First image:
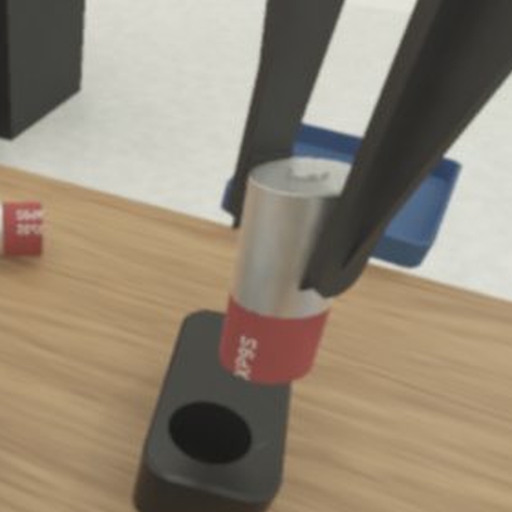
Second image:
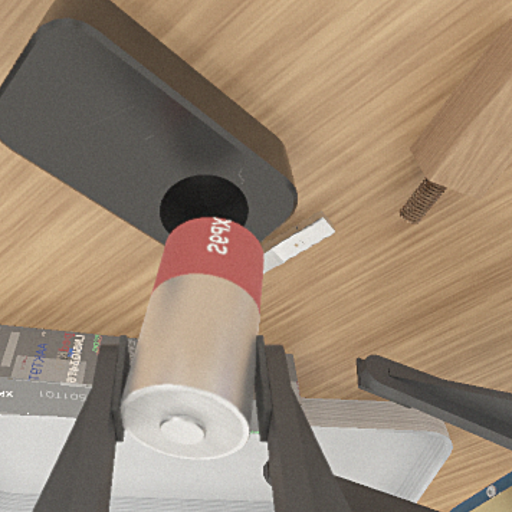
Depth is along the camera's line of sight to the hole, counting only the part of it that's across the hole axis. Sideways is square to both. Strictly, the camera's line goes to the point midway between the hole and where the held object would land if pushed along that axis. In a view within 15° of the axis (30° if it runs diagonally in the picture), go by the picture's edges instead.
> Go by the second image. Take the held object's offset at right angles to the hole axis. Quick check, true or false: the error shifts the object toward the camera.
True
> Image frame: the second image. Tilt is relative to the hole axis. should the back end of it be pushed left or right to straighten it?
right
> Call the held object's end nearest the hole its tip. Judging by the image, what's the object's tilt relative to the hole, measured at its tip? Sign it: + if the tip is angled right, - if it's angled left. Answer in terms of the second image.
9°
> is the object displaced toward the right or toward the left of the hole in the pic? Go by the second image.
toward the right
